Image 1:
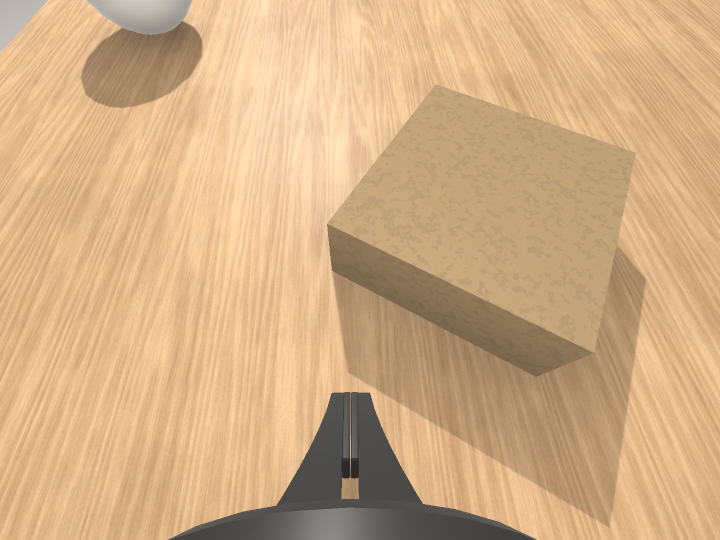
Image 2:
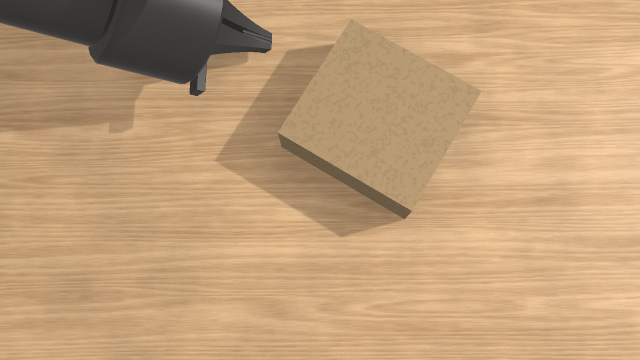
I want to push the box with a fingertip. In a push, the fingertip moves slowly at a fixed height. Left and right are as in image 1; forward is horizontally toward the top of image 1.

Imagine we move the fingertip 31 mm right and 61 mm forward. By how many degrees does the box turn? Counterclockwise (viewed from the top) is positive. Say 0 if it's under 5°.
-7

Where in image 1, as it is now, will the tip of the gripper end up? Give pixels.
(430, 240)

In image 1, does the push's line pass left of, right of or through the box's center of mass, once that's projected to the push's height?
Left of it

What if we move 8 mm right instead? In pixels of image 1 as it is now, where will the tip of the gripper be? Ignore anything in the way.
(377, 400)

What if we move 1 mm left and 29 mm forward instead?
(349, 313)
